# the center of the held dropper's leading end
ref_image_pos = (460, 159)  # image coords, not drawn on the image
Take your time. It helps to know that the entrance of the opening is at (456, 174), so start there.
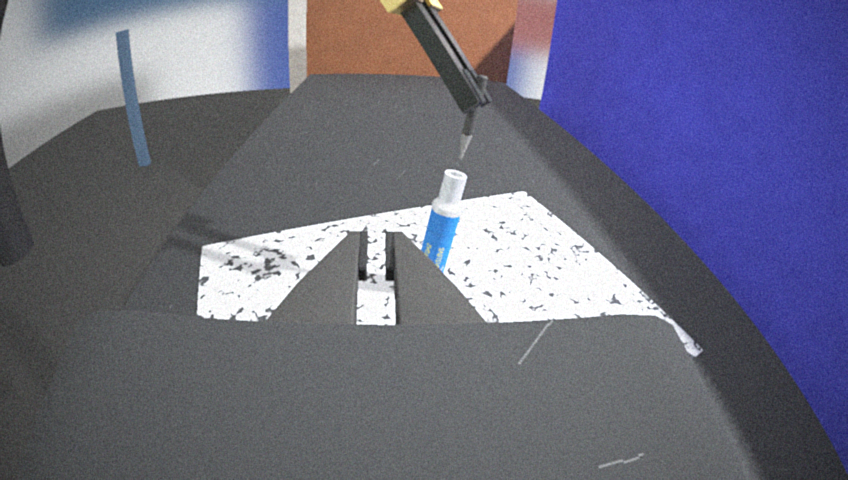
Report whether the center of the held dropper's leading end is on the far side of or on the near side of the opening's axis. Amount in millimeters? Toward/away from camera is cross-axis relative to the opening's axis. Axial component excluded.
Unclear from this view: somewhere between 4 mm to the near side and 6 mm to the far side. A closer look or another angle would help.

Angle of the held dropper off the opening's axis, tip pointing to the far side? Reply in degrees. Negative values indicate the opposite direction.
0
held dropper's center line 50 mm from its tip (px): (478, 93)
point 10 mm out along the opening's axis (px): (459, 161)
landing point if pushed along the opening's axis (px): (456, 174)
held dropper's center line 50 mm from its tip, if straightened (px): (477, 93)
